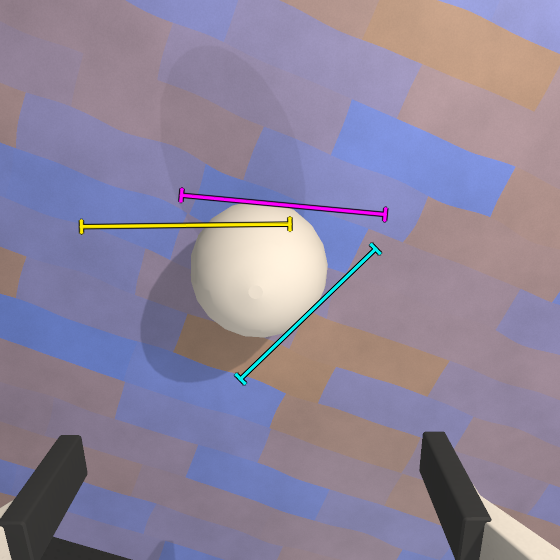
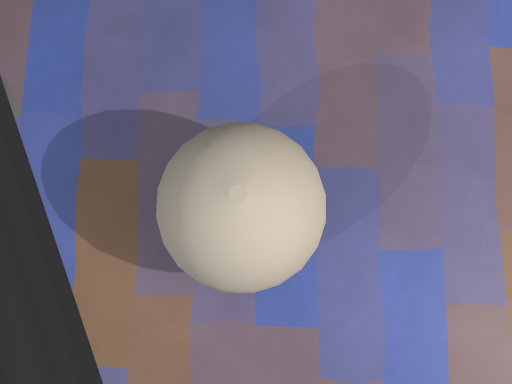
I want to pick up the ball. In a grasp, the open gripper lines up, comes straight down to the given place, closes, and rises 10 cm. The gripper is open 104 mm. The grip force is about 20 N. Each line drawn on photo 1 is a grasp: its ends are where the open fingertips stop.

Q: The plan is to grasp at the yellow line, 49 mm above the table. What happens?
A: A finger hits the ball on the way in.
